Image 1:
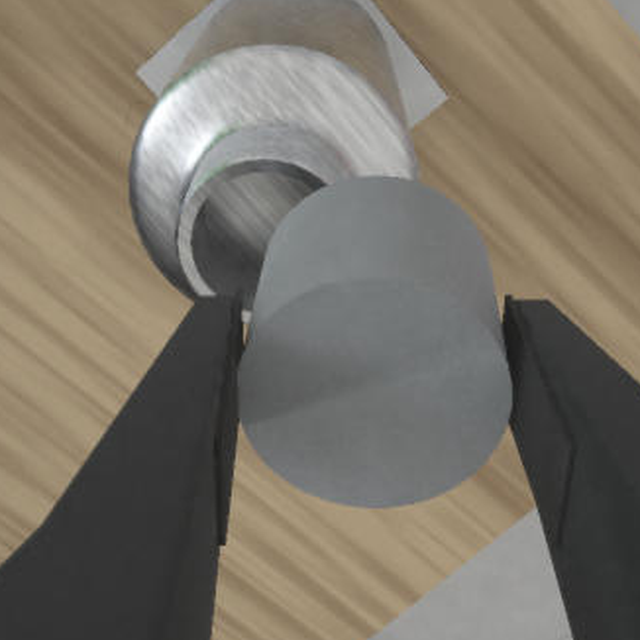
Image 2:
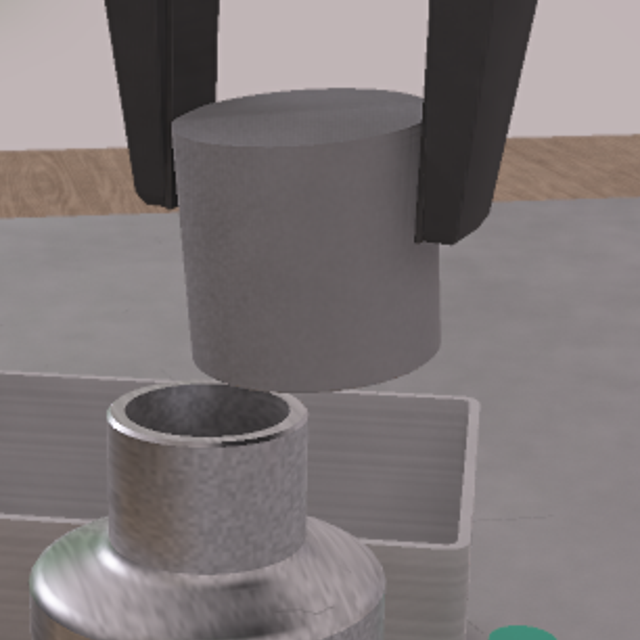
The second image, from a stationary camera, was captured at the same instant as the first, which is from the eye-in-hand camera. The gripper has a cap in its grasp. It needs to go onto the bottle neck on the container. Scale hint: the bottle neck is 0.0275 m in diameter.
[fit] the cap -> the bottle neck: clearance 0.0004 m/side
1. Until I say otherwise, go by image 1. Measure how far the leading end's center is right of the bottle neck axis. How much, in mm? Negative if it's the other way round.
16.2
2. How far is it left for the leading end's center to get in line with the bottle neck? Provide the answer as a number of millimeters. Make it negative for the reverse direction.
16.2
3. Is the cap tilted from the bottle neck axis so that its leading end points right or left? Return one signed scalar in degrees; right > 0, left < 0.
3
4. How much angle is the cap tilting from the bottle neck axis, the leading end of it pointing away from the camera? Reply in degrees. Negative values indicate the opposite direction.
-5
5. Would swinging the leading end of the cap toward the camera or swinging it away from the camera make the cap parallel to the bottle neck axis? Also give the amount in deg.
5 degrees away
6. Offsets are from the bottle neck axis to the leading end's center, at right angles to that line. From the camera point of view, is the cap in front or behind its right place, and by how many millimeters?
Behind, 0.8 mm
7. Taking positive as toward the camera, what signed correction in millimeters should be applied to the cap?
+0.8 mm
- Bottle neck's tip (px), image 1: (265, 245)
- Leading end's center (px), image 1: (376, 282)
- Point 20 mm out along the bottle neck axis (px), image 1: (256, 298)
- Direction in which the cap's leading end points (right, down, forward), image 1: [0.07, -0.53, 0.85]
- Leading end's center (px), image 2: (316, 347)
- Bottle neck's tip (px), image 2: (207, 409)
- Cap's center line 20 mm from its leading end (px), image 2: (307, 196)
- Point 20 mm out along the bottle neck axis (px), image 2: (207, 265)
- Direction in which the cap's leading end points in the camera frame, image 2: [0.07, 0.91, 0.40]
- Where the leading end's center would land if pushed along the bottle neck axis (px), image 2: (314, 429)
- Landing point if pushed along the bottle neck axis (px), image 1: (373, 254)
